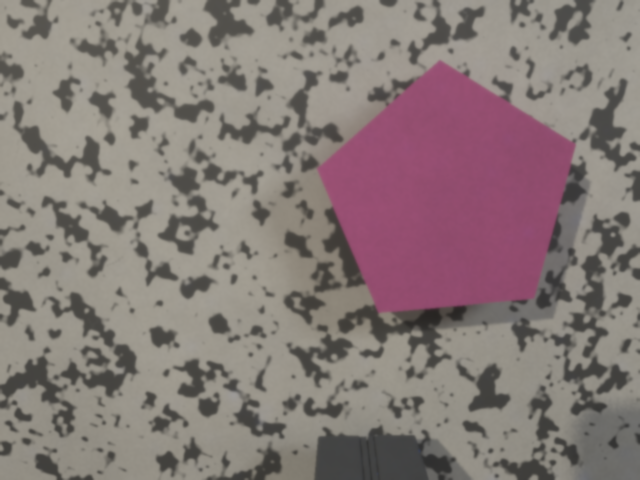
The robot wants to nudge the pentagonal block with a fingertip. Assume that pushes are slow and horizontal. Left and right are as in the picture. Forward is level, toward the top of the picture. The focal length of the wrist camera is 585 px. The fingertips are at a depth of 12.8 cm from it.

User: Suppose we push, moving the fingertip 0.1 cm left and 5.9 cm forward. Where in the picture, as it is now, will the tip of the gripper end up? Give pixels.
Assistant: [364, 194]

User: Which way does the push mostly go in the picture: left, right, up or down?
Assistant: up

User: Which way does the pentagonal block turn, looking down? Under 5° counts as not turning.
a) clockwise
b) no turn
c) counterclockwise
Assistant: a
